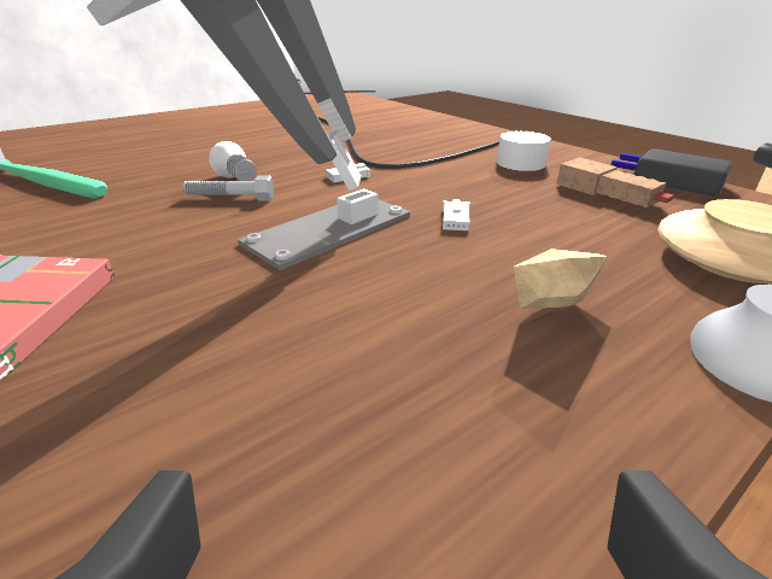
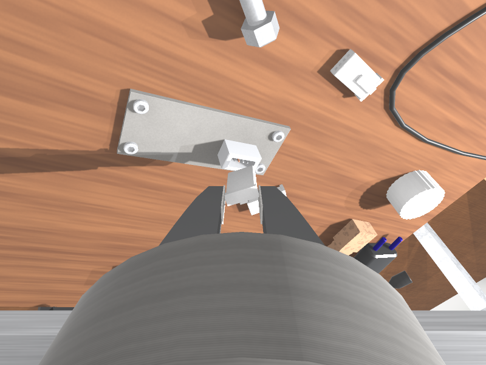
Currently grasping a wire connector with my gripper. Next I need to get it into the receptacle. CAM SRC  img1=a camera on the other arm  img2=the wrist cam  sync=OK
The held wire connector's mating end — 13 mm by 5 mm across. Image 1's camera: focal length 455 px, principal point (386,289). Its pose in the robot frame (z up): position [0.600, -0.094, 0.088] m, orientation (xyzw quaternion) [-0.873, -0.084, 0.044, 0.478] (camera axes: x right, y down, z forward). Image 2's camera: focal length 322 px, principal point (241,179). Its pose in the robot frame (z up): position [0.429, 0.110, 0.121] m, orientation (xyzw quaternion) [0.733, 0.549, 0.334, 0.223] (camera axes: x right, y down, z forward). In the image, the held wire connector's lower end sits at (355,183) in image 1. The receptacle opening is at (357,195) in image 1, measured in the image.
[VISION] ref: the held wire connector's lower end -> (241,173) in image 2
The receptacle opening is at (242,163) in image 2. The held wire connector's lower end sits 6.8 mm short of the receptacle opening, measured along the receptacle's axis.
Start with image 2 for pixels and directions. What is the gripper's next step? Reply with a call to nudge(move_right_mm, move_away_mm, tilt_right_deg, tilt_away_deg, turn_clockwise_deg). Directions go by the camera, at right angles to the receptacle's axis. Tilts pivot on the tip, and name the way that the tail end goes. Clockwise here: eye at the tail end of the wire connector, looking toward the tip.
nudge(1.7, 0.6, 7, 25, 39)
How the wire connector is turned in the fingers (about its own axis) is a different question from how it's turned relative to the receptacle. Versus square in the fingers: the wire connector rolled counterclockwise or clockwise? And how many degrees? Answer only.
18° counterclockwise
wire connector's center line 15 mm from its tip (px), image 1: (340,157)
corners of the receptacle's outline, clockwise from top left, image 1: (343,197), (363,190), (371,193), (351,200)
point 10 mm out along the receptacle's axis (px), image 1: (357,176)
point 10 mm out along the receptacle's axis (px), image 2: (247,177)
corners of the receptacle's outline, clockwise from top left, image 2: (231,157), (256,161), (251,169), (227,166)
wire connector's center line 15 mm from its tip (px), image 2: (241,185)
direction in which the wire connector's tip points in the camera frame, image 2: [0.00, -0.39, 0.92]
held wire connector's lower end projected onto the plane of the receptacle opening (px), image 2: (238,164)
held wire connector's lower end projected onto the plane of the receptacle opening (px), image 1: (355,196)
